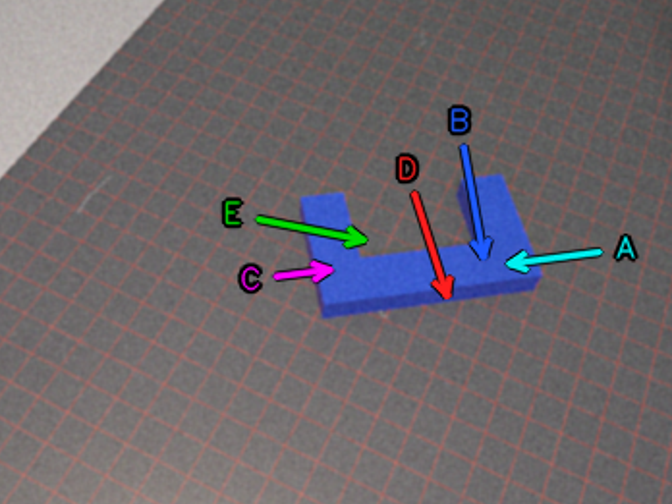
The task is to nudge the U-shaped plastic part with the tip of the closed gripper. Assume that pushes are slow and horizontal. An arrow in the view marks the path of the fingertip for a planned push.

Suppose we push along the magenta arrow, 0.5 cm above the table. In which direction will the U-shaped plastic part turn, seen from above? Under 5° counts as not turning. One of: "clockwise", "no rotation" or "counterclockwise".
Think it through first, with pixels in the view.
The push goes from [276, 276] to [329, 269].
In the view, it goes mostly right.
The center of mass is at [419, 254].
The push's line passes through the center of mass.
Pushing right, through the center of mass, slides it with almost no turn.
Answer: no rotation
